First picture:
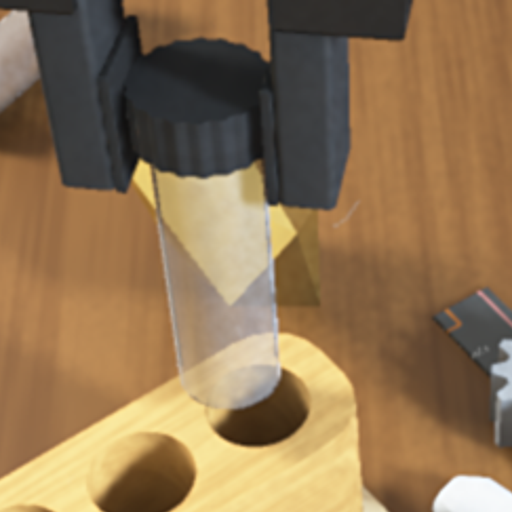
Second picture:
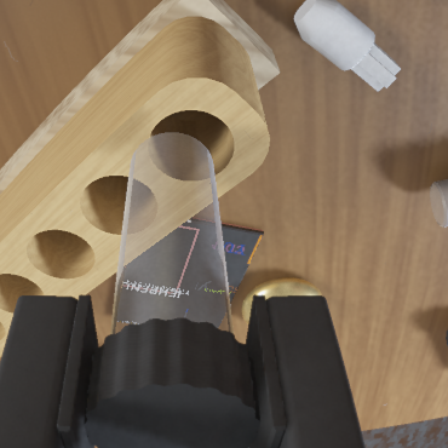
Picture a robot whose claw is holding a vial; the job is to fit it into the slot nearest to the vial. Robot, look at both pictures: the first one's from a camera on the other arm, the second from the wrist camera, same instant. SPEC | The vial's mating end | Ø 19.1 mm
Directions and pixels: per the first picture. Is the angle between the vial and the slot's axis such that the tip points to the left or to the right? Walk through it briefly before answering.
Tip at [230, 376]
50 mm back along its center line: [208, 167]
If it were straight, that would be at [196, 184]
The difference has a component of 14.4 px to the right
At about 6.07 px/mm, that's 14.4 / 6.07 = 2.4 mm
Its rear end leans asin(2.4 / 50) = 3° that way, so its tip points to the left
Answer: Left

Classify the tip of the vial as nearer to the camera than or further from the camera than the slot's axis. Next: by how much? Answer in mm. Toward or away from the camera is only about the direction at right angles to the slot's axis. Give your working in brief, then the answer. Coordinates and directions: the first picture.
The first picture: tip at [230, 376], slot at [258, 404]
The second picture: tip at [171, 167], slot at [191, 147]
Let g be the gap along the axis, d the offset away from the first picture's camera, and s the offset to the right in the first picture
s ≈ -4.3 mm
In the first picture it looks 6.2 mm out along the axis: 0.63 g + 0.78 d + 0.01 s = 6.2
In the second picture it looks 4.5 mm out along the axis: 0.56 g - 0.8 d - 0.23 s = 4.5
Solving: g = 8.2 mm, d = 1.4 mm
Answer: Further, 1.4 mm

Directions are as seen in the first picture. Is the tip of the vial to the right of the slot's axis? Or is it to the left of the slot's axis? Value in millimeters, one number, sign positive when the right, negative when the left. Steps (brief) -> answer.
Tip at [230, 376], slot at [258, 404]
Gap along the axis ≈ 8.3 mm
Pushed straight in, it lands at [235, 403]
Its miss has a component of 21.9 px to the left
Scale that way ≈ 5.12 px/mm
Offset = 21.9 / 5.12 = 4.3 mm
Answer: -4.3

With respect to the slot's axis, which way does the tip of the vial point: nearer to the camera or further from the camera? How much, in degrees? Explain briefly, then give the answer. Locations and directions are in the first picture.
If it were straight, the vial would be seen about 40° from end-on
It's seen about 44° from end-on
Its rear end leans 44 - 40 = 4° further from the camera, so its tip points nearer to the camera
Answer: Nearer, 4 deg

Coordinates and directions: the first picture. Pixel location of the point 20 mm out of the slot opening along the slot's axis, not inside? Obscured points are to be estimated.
[247, 338]

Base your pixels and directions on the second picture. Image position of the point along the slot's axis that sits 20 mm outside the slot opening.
[192, 199]

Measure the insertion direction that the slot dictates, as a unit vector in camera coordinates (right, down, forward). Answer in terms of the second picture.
[0.02, -0.71, 0.71]

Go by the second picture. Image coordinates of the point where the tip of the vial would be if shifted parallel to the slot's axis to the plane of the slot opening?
[172, 147]
